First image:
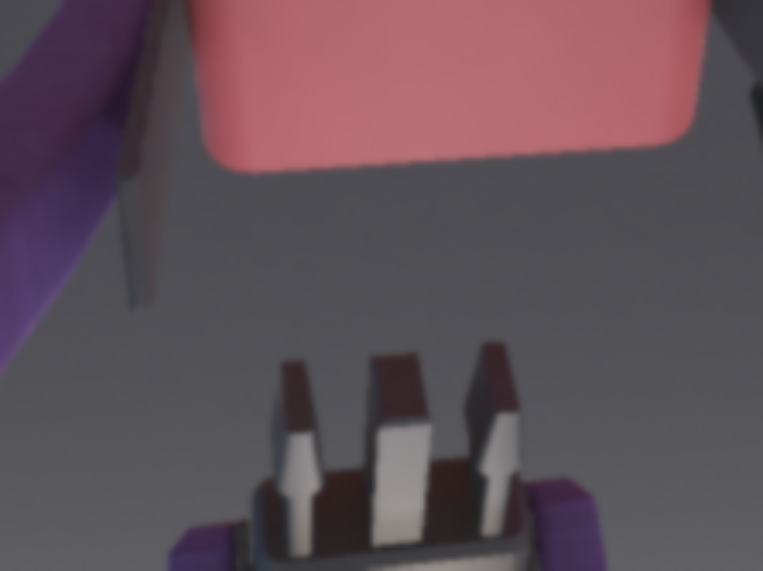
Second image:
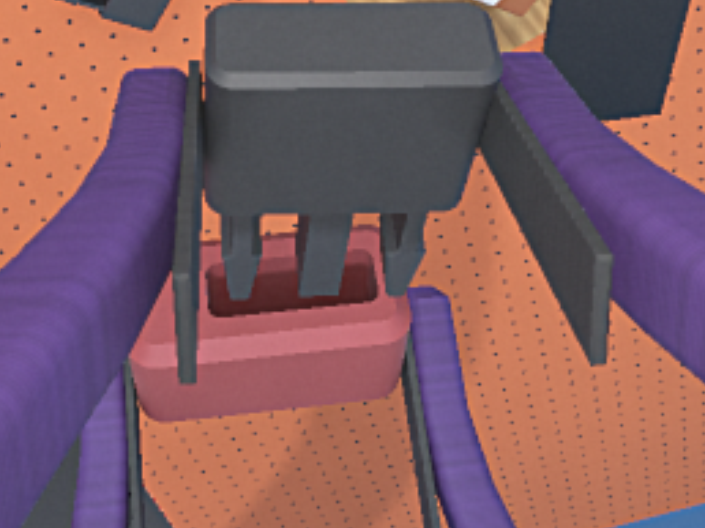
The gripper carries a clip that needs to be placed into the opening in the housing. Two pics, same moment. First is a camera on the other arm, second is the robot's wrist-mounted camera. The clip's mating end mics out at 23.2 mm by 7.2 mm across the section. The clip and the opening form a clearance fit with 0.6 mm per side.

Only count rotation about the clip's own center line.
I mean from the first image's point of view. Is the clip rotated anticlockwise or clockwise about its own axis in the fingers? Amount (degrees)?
0°

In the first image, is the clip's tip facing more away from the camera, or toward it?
toward
